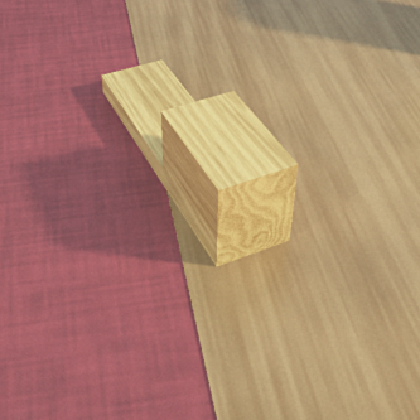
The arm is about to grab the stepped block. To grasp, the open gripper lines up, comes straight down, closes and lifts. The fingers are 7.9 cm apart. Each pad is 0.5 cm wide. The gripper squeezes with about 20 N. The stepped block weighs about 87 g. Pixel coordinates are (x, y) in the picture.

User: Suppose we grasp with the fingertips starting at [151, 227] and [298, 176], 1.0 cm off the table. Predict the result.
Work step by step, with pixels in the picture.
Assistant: Way in: clear.
The fingers overlap it by 3.7 cm from their tips.
Width at the pads: 3.7 cm
Once gripped, the pads press on it head-on.
Weight: about 87 g
Center of mass: [206, 157], 2.4 cm horizontally from the middle of where it's gripped
The pads can hold that.
Answer: It's held firmly, and lifts cleanly.
